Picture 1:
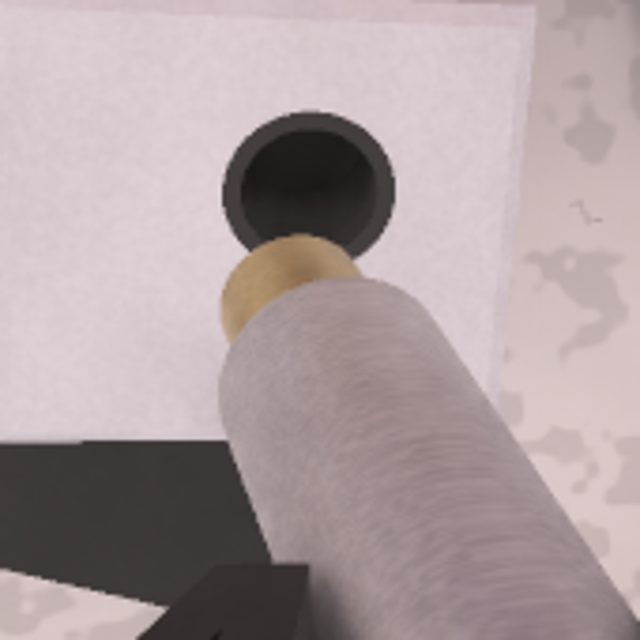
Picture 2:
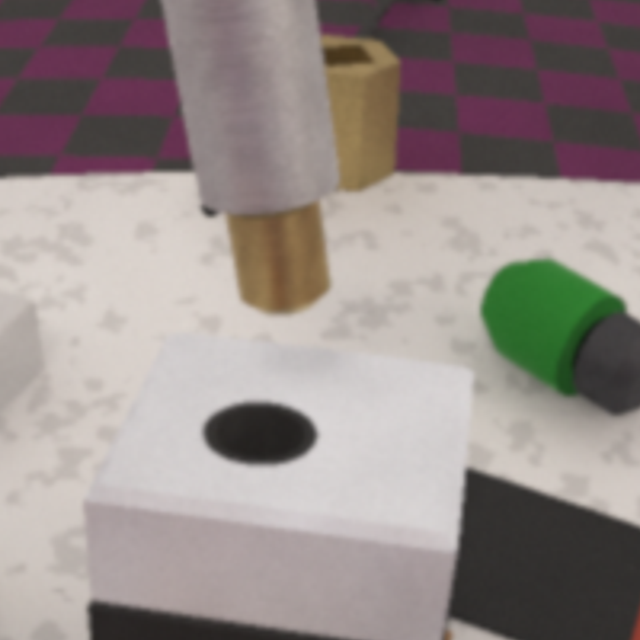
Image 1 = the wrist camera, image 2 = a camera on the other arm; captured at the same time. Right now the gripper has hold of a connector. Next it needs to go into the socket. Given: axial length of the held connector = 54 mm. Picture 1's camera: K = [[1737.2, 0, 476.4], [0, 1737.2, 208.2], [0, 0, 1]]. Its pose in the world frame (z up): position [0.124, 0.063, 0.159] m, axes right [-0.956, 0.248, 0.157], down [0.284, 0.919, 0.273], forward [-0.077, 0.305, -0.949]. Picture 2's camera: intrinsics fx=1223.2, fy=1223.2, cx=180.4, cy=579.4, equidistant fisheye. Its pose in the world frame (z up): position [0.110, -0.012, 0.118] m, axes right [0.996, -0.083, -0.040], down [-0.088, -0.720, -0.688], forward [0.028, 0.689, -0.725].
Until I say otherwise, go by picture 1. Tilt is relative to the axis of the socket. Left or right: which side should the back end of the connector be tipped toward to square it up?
Left

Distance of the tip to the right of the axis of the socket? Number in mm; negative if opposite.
-2.7

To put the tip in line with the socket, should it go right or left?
right

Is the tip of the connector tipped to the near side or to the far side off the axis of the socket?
near side

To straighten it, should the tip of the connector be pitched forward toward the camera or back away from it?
The tip should be pitched back away from the camera.

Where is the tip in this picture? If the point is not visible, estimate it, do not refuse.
[288, 295]

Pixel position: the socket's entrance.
[309, 193]

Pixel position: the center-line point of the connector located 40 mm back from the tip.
[456, 616]

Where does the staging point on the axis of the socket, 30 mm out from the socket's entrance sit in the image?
[337, 360]

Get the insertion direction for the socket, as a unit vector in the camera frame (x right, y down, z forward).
[-0.15, -0.37, 0.92]

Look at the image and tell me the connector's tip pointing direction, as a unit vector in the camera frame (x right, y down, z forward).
[-0.31, -0.37, 0.88]

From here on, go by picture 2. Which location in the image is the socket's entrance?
[260, 432]

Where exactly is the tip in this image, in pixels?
[286, 300]

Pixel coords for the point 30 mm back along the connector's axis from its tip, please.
[246, 46]

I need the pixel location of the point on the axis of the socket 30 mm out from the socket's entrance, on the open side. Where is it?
[265, 203]

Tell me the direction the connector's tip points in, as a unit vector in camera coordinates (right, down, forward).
[0.18, 0.77, 0.61]

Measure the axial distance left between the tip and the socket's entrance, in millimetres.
17.8 mm

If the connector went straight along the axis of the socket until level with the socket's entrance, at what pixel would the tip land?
[282, 431]

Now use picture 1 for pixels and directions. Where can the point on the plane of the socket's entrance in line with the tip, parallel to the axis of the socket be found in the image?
[277, 203]
